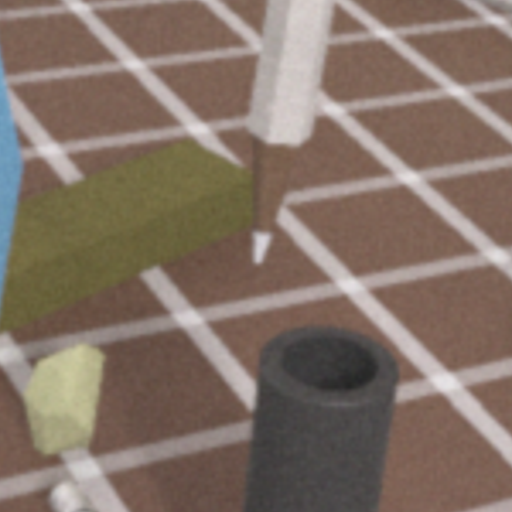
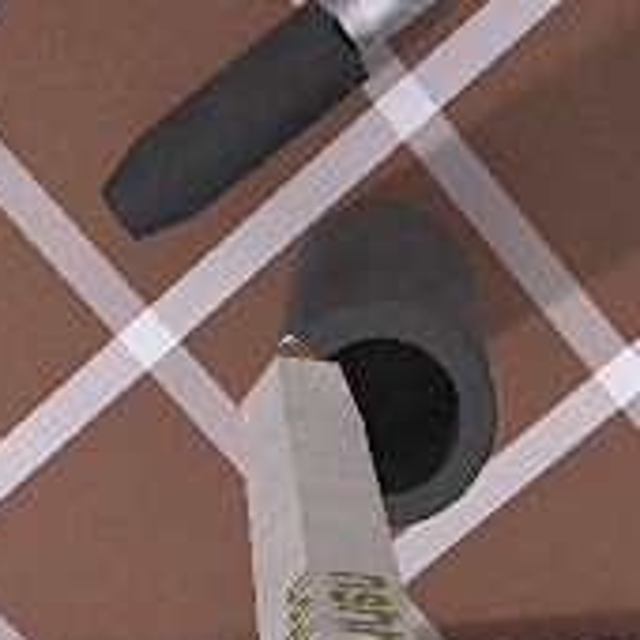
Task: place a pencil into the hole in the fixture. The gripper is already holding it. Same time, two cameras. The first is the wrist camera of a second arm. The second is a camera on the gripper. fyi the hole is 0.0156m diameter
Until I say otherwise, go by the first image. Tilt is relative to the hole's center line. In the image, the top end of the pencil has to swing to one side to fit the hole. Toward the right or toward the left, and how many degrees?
Toward the left, 3°
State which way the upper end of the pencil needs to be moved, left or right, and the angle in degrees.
Left, 3 degrees
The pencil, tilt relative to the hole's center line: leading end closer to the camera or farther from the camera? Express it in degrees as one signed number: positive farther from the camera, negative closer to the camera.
-4
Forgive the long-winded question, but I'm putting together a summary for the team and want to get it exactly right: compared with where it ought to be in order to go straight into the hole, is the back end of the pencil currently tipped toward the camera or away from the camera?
Away
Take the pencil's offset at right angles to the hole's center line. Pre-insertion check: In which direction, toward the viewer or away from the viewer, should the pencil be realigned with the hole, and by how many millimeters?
Away from the viewer, 6 mm
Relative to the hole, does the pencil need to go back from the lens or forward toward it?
Back from the lens, 6 mm.
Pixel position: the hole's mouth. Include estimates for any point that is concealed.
(329, 363)
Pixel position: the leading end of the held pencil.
(257, 262)
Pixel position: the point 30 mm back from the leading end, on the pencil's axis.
(288, 79)
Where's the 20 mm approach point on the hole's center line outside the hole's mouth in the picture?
(344, 254)
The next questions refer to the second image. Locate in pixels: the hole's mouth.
(381, 418)
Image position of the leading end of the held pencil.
(289, 340)
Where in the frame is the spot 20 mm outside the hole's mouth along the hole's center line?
(381, 475)
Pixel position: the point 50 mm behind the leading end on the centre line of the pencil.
(321, 534)
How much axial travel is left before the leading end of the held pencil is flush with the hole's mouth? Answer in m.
0.020 m
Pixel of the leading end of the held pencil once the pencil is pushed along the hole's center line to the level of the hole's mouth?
(297, 292)
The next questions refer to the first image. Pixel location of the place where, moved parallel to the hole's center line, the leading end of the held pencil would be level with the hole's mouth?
(244, 375)
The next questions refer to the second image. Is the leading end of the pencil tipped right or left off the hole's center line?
left
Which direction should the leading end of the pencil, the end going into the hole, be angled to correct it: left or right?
right
